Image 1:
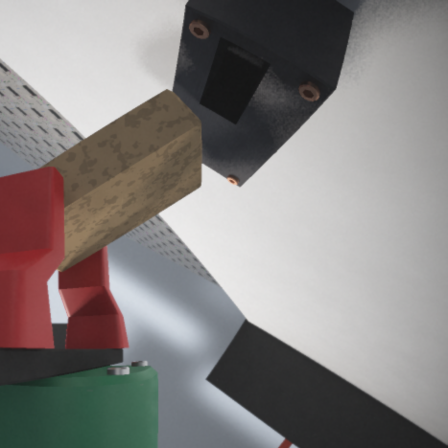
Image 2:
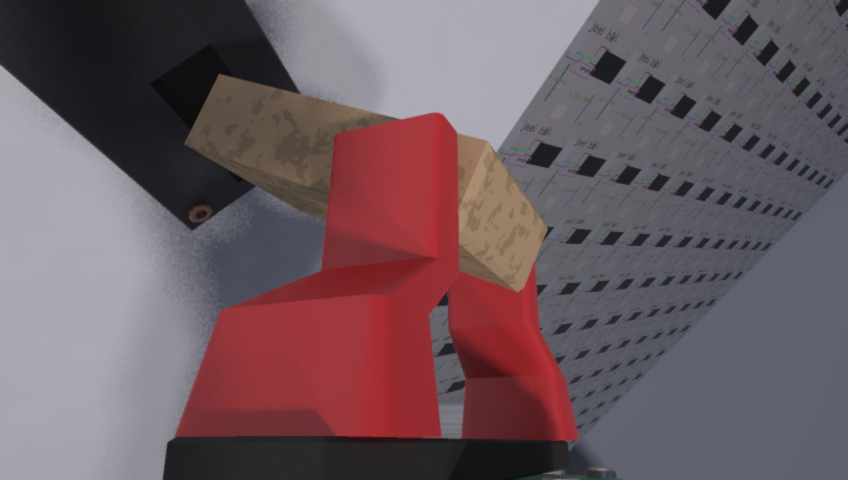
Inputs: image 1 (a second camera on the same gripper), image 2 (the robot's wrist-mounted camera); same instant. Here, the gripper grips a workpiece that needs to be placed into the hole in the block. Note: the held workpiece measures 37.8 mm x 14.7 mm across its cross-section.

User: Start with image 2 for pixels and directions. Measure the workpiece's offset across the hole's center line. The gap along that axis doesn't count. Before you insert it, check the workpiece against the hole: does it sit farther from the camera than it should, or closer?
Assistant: Closer
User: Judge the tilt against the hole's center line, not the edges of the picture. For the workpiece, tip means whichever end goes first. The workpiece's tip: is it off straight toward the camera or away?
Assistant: Away, by 6°.
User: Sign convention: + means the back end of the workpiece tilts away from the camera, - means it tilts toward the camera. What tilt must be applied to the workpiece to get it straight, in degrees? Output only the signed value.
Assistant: +6
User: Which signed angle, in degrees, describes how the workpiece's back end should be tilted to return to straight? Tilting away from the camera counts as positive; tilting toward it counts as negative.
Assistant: +6°
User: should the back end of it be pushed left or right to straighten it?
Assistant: left
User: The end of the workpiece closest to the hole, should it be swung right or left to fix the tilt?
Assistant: It should be swung right.
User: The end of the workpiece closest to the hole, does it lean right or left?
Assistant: It leans left.
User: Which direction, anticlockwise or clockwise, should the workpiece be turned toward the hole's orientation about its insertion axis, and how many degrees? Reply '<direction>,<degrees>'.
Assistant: clockwise,14
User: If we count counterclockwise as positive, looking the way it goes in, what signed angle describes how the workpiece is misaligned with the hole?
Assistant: 14°
